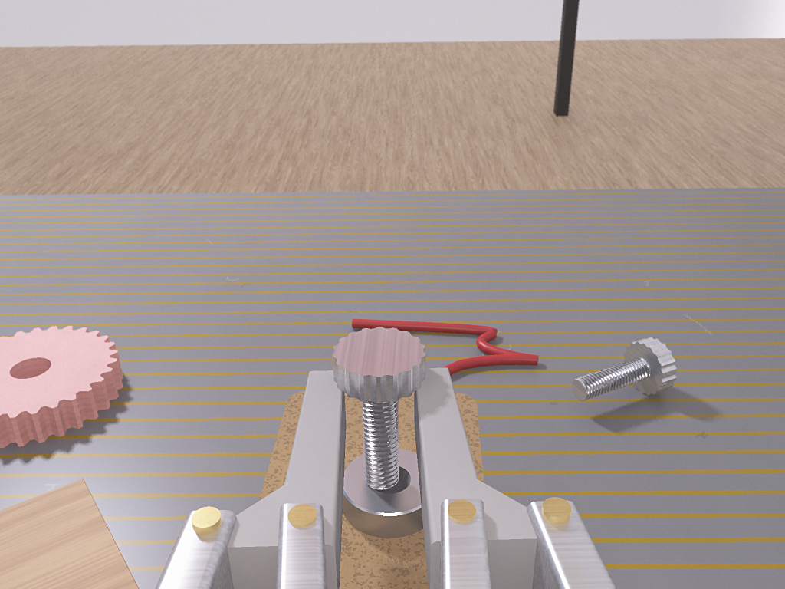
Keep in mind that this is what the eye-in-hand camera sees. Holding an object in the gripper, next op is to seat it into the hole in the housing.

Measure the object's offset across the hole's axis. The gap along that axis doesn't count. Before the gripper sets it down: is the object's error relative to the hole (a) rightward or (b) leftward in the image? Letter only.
b
